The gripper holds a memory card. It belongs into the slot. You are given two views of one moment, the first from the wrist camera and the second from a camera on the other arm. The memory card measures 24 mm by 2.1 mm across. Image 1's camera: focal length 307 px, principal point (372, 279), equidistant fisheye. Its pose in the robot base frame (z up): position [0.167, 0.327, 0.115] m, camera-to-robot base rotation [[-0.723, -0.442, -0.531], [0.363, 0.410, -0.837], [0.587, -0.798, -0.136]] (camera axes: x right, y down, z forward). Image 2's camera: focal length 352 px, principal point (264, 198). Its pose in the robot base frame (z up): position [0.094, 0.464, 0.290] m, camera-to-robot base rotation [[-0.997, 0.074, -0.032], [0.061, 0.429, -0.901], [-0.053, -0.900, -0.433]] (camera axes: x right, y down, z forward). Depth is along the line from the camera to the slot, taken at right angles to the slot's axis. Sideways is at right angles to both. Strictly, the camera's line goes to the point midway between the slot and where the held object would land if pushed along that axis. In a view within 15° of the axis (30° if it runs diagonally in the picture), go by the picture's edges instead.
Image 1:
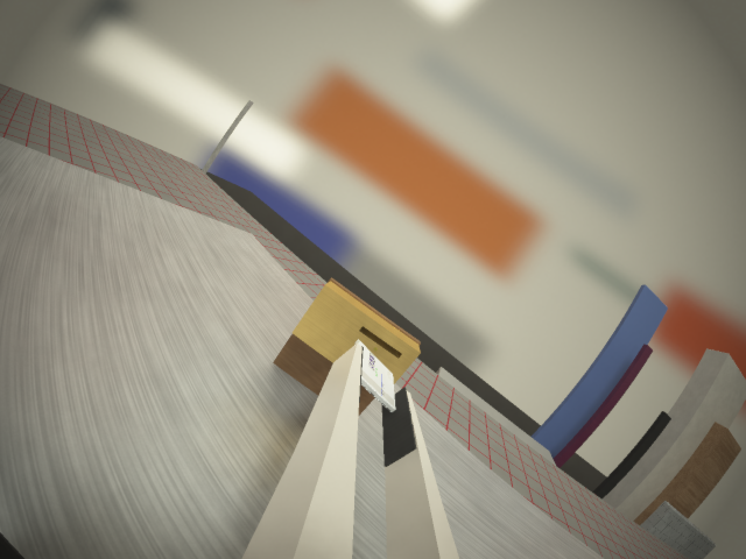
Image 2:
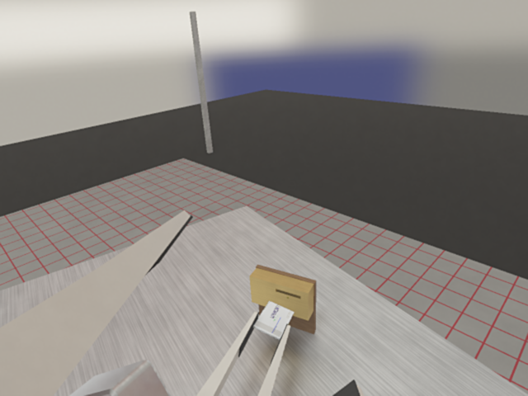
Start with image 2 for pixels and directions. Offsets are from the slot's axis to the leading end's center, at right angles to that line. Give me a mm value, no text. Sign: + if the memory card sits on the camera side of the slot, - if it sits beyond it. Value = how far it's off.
-4
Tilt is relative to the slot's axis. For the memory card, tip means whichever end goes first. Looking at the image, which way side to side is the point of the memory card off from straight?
Left
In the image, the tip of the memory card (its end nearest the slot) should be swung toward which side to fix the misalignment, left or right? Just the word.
right
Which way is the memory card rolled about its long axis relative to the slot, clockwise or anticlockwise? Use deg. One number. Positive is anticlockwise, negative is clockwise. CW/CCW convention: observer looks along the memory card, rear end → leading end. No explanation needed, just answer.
-12
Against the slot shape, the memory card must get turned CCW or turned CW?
CCW
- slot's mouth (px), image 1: (380, 342)
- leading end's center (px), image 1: (374, 358)
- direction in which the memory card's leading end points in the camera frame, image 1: [0.03, -0.15, 0.99]
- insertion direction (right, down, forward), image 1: [0.06, -0.12, 0.99]
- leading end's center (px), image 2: (281, 307)
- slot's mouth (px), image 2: (287, 293)
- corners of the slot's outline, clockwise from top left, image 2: (275, 288), (300, 296), (300, 299), (275, 291)
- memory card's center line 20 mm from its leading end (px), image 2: (272, 322)
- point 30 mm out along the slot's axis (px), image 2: (273, 315)
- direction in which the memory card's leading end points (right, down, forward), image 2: [0.42, -0.41, 0.81]
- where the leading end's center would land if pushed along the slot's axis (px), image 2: (287, 297)
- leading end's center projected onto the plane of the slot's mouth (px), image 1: (375, 348)
